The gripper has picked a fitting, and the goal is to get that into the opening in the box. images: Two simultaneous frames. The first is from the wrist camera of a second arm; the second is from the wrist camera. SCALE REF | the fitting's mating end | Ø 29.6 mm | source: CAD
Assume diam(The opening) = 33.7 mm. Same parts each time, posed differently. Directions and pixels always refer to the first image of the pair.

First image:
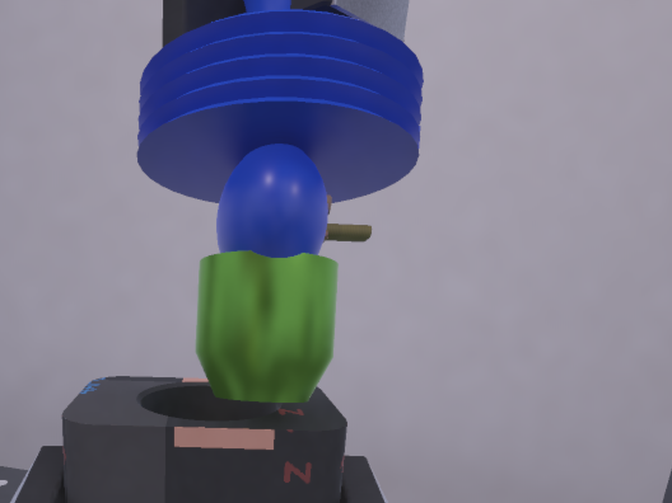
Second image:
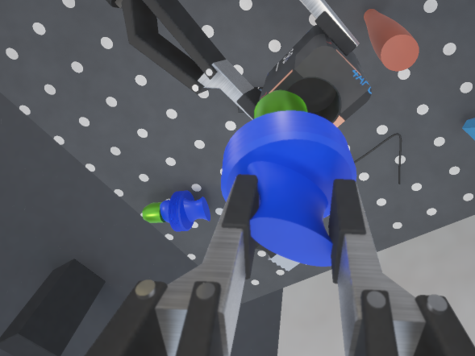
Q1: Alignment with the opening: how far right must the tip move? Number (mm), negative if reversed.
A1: -12.0

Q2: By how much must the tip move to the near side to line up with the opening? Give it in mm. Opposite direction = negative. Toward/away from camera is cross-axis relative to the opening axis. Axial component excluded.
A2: -14.0

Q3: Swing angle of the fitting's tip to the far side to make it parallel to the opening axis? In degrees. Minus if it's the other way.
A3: 12

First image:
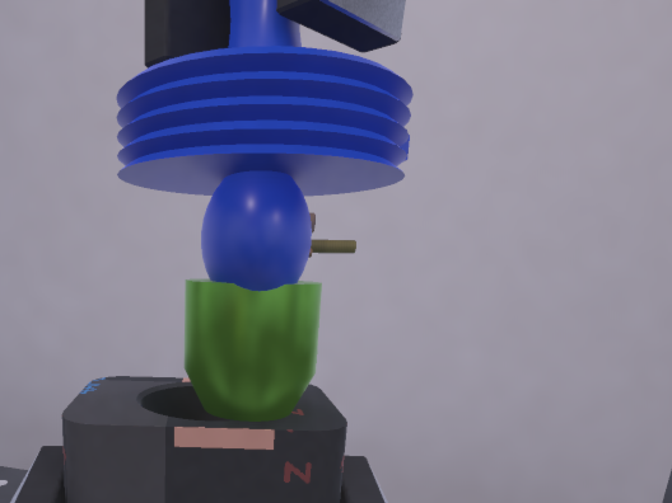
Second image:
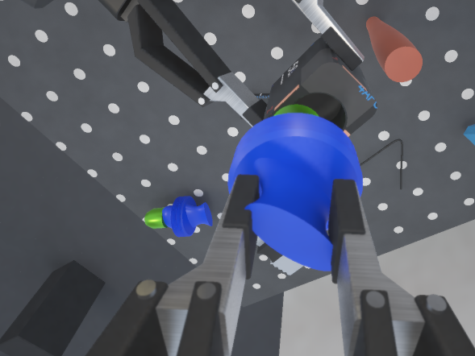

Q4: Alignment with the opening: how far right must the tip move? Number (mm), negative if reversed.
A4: -9.2

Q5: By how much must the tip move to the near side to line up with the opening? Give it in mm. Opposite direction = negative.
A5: -8.4

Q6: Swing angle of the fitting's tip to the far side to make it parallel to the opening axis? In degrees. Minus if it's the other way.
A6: 1

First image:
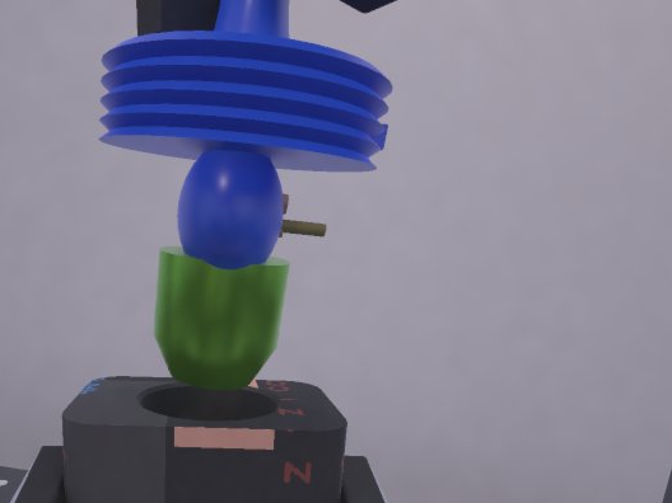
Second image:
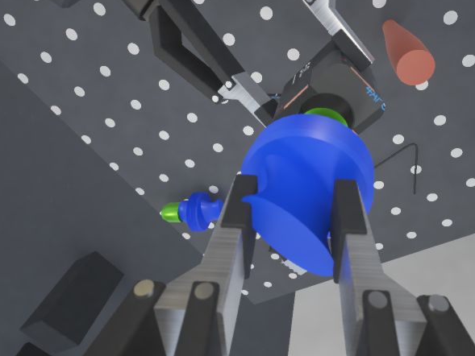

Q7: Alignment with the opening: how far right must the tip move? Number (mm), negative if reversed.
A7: -0.2

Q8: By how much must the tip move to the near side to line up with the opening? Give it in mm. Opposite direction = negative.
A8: -0.1

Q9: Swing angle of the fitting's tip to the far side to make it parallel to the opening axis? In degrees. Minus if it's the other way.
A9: -5
